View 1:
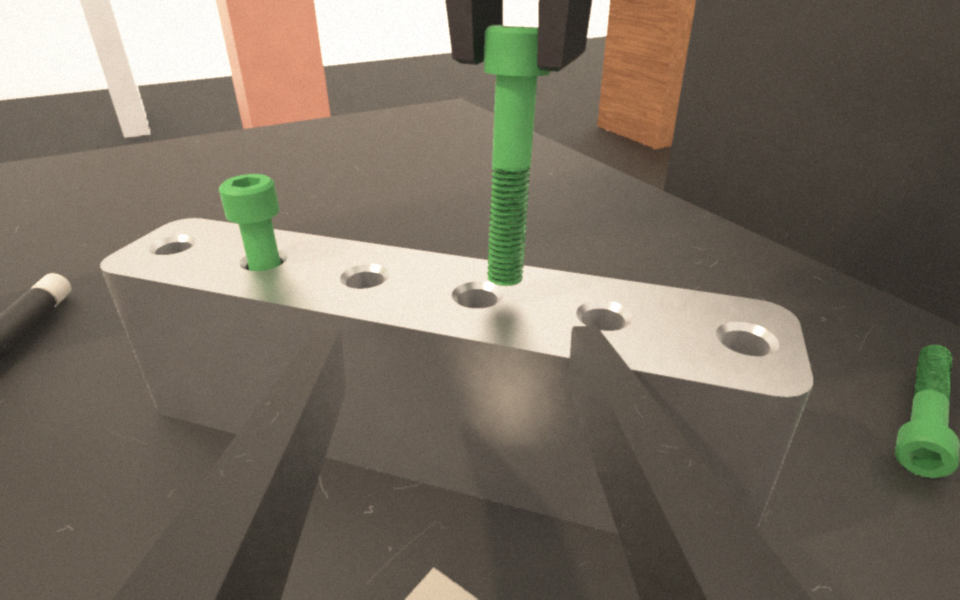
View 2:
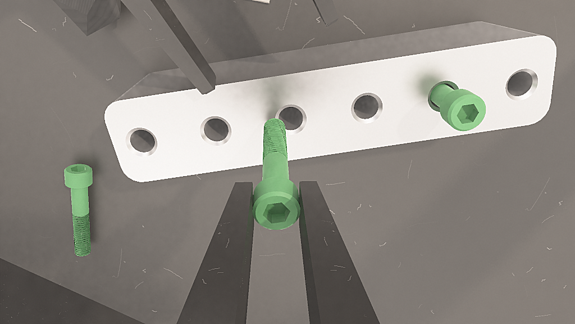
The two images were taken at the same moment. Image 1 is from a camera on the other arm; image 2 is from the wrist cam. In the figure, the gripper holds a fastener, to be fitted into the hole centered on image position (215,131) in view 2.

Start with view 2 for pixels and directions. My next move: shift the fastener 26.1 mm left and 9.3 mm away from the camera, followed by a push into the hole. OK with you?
Not yet. Swing the fastener's tail end 5.8 deg towards the camera, pivoting on its tip. Then make that move, and slide it straight in.
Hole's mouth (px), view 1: (603, 315)
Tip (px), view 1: (504, 279)
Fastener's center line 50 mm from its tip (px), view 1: (516, 86)
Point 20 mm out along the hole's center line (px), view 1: (612, 248)
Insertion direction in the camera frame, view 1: [0.01, 0.85, 0.53]
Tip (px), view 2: (274, 127)
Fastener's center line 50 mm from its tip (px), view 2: (275, 190)
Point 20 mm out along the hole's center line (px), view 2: (209, 147)
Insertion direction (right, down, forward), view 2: [-0.03, -0.41, 0.91]
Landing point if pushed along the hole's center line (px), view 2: (274, 123)
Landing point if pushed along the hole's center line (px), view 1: (504, 298)
